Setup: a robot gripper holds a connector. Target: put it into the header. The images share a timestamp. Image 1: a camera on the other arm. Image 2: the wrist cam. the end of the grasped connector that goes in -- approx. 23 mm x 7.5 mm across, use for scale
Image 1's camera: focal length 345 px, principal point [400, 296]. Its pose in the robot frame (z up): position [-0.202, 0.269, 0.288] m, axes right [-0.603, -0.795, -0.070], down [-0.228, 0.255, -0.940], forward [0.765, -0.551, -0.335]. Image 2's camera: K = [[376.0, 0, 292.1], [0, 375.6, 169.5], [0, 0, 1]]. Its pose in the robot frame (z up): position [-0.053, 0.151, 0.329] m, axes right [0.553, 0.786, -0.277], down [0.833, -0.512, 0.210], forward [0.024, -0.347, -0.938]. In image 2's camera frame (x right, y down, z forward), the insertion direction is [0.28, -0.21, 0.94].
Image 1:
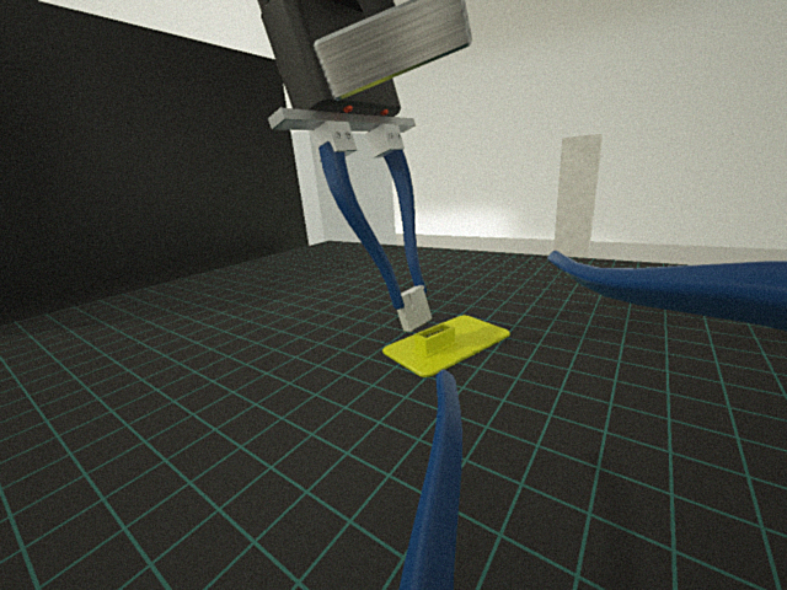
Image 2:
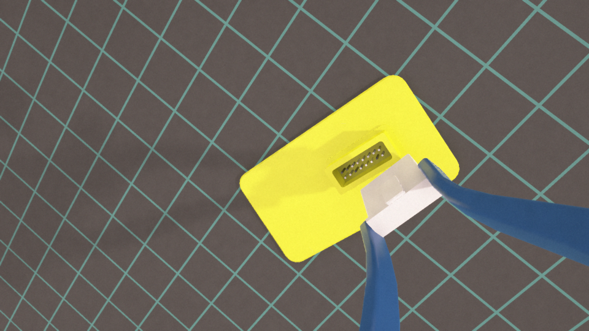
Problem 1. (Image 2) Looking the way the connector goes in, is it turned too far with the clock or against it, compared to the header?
Against it

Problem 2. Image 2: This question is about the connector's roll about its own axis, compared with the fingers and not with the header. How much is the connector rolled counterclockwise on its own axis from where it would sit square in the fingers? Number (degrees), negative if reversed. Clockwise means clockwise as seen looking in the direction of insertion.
-11

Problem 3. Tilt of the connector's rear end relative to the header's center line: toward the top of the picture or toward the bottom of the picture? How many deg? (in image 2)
down, 8°

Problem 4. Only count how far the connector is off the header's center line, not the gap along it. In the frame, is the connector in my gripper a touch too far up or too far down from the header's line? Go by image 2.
down

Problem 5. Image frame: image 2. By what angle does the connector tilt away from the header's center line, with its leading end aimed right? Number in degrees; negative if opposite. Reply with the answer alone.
-13
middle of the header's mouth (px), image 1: [434, 331]
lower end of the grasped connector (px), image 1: [418, 324]
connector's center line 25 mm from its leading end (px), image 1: [408, 291]
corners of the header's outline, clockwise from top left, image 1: [418, 334], [442, 324], [450, 327], [425, 338]
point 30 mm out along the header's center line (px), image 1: [433, 290]
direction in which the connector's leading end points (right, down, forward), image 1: [0.30, 0.93, 0.19]
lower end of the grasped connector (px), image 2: [389, 178]
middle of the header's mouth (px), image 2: [361, 164]
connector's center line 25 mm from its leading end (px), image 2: [404, 208]
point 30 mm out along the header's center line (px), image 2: [351, 183]
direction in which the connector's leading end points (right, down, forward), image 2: [0.05, -0.35, 0.93]
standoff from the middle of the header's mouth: 4.1 mm
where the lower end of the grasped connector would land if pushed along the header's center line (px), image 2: [389, 176]
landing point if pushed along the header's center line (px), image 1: [418, 329]

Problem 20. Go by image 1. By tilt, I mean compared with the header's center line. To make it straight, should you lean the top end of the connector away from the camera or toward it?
toward

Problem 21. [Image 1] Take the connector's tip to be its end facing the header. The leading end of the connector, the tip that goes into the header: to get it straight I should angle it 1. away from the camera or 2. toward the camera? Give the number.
1
